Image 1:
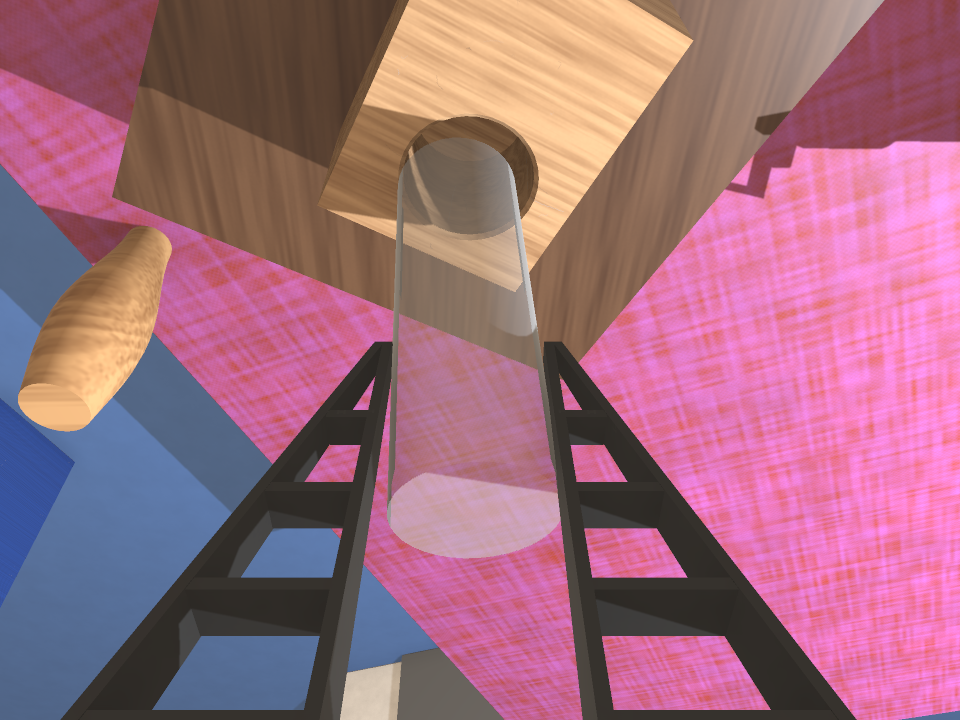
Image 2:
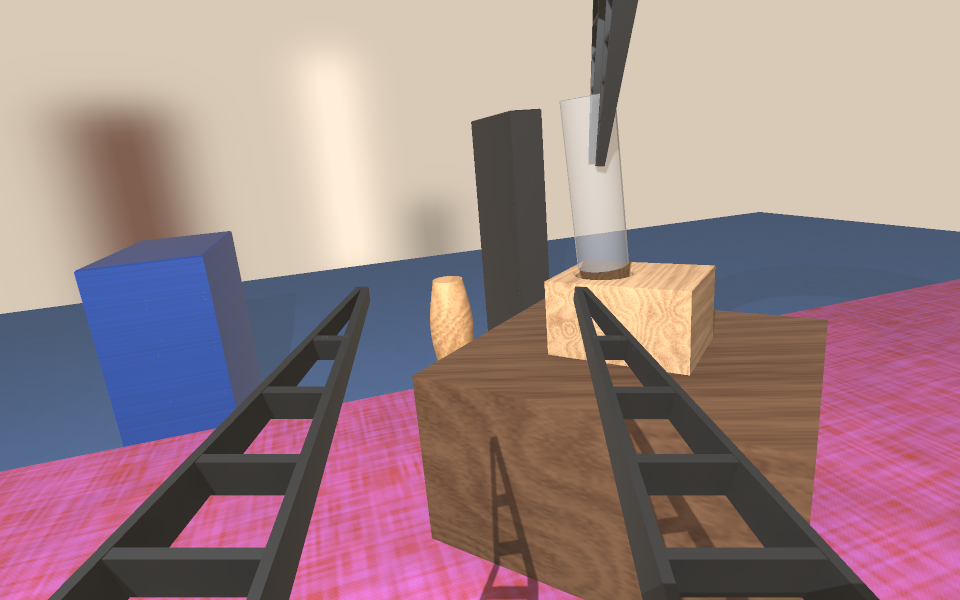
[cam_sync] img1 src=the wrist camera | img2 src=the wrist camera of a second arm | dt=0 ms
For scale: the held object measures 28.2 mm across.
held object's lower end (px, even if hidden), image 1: (456, 187)
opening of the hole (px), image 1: (468, 180)
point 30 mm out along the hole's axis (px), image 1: (467, 250)
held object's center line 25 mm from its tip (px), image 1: (460, 253)
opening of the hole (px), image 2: (604, 272)
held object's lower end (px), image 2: (603, 266)
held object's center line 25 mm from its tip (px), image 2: (599, 222)
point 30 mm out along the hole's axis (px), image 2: (603, 219)
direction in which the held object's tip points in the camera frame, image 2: [0.16, 0.94, 0.31]
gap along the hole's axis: 3.1 mm
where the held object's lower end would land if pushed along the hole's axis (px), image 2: (603, 271)
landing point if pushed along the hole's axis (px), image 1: (456, 181)
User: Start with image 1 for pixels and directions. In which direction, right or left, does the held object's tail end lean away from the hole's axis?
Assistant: right
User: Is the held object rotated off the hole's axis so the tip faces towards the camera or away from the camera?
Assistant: towards
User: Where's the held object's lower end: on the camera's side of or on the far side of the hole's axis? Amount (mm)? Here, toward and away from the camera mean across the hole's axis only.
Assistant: 0.3 mm to the far side
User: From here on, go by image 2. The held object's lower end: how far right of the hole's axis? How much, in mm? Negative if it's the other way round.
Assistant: -0.6
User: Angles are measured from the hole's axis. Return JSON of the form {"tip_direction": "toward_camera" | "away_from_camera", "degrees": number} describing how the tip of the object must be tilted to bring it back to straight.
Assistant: {"tip_direction": "toward_camera", "degrees": 4}
